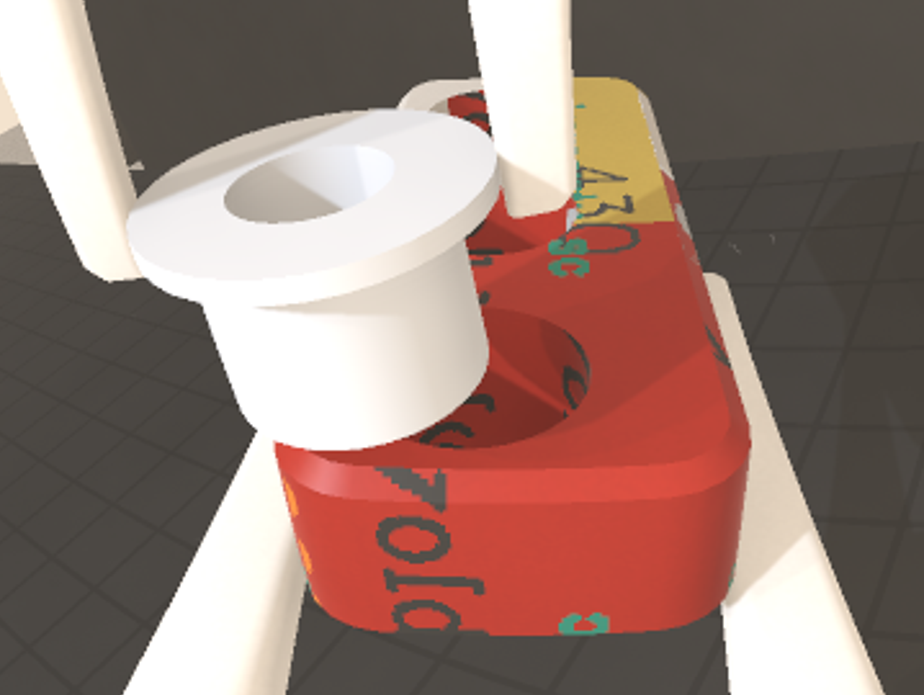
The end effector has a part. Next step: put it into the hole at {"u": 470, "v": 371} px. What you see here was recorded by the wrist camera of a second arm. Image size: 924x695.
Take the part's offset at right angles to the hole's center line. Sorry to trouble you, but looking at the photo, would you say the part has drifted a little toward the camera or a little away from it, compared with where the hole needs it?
toward
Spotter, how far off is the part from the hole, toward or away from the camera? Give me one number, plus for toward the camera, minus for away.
+9 mm
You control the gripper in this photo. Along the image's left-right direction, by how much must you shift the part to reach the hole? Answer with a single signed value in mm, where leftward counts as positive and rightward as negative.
-10 mm
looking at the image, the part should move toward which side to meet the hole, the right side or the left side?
the right side
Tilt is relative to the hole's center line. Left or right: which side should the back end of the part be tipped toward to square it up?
Right
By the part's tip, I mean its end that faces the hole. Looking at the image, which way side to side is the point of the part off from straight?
Right
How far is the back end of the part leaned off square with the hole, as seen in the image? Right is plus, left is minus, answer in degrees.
-8°
